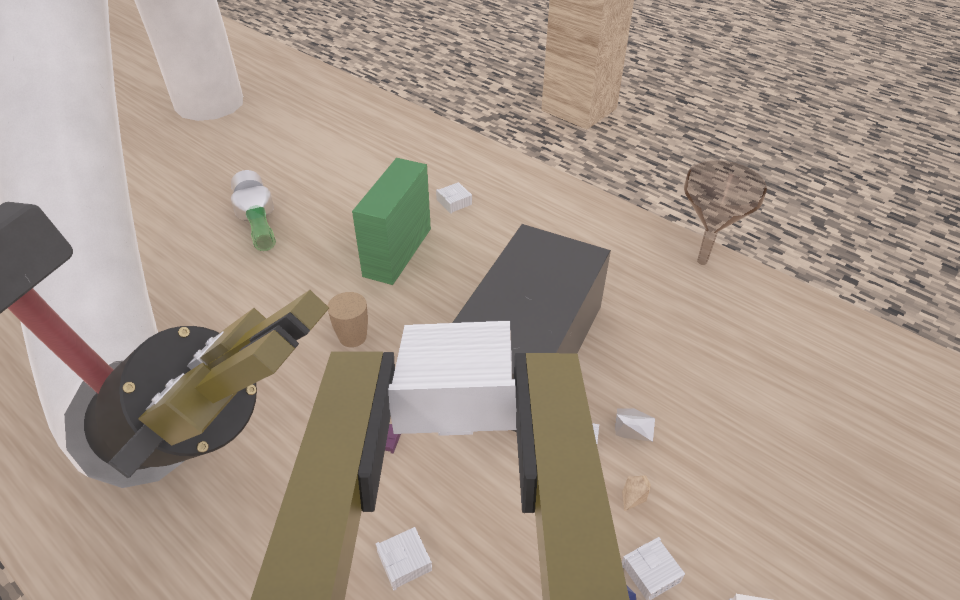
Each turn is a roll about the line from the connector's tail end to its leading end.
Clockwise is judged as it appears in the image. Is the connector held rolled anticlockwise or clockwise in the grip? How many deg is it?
4 deg anticlockwise

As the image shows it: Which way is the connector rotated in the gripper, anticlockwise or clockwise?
Anticlockwise
